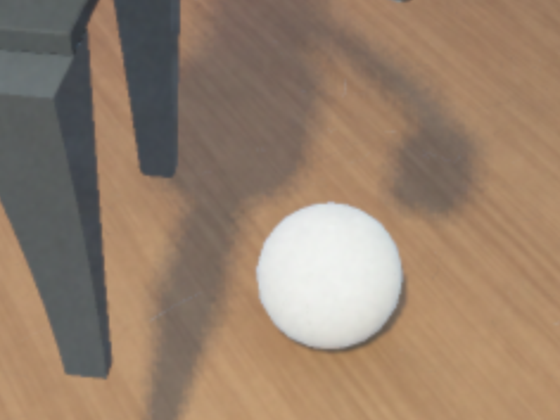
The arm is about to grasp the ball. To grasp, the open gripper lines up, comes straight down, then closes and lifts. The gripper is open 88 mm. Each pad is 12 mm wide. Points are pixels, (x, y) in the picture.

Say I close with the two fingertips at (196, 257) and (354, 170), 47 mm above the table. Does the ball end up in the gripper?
No
